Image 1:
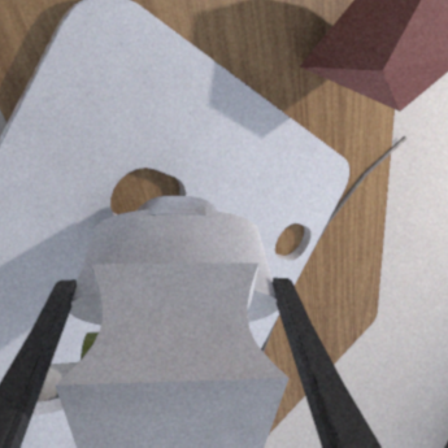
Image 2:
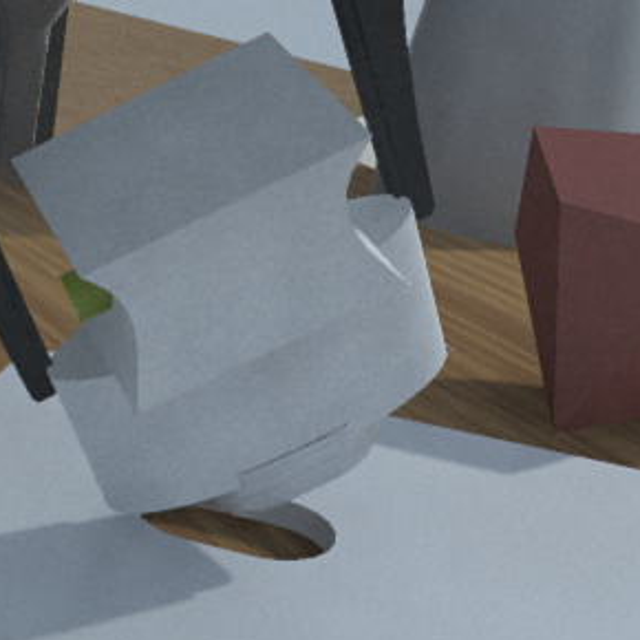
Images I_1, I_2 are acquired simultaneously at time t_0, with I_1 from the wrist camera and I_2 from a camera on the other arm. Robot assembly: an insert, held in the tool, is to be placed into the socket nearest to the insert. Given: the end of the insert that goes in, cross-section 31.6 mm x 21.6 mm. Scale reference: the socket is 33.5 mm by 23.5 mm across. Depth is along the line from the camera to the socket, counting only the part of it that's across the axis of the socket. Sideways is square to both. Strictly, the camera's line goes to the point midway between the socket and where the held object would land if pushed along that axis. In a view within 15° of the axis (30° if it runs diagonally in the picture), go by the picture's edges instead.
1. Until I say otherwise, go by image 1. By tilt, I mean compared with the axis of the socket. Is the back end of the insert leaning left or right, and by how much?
Left, 29°
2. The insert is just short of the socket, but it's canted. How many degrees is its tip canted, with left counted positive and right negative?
-29°
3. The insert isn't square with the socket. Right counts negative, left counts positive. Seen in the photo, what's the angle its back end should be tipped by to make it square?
-29°
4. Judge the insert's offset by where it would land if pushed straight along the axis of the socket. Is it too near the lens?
No
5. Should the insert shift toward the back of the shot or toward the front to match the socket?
Toward the front
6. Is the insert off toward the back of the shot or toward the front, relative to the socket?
Toward the back
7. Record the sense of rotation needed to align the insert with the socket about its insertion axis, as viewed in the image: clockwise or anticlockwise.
clockwise
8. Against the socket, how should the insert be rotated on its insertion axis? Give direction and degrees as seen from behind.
Clockwise 33°
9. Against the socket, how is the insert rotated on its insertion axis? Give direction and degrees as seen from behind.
Anticlockwise 33°
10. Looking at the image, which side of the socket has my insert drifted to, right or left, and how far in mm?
Right, 2.5 mm
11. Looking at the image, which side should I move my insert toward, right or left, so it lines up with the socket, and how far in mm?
Left, 2.5 mm
